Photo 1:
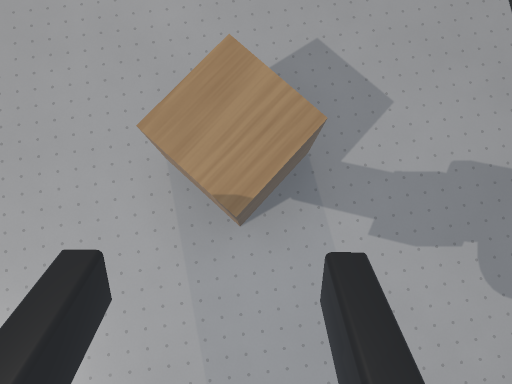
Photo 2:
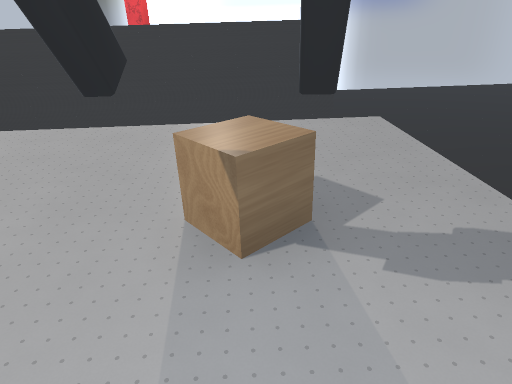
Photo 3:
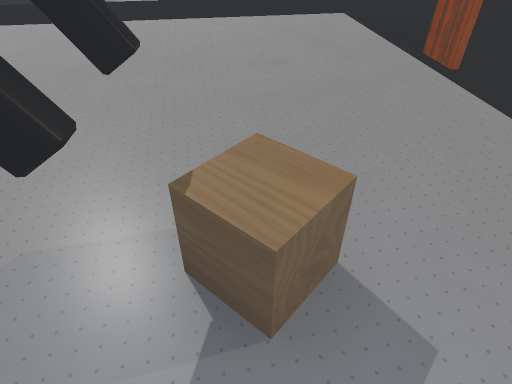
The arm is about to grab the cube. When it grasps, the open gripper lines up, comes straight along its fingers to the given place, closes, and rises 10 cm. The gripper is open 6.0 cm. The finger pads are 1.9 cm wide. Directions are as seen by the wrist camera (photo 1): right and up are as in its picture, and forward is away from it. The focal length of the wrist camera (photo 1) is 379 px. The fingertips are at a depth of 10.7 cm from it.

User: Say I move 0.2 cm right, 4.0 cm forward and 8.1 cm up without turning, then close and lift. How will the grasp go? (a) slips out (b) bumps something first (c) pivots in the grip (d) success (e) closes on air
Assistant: e

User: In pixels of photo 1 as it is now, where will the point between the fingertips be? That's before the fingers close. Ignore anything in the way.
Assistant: (231, 43)

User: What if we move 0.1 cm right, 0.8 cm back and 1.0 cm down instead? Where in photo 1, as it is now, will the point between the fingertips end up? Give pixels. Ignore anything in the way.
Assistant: (216, 320)

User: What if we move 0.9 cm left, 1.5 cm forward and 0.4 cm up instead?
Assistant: (194, 252)

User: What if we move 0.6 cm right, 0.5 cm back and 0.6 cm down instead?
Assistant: (236, 299)

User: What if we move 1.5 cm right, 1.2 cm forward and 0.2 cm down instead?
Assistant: (266, 274)

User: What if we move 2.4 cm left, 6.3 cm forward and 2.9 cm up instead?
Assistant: (178, 180)

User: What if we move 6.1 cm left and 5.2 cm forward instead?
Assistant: (84, 248)

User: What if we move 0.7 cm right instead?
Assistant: (240, 275)
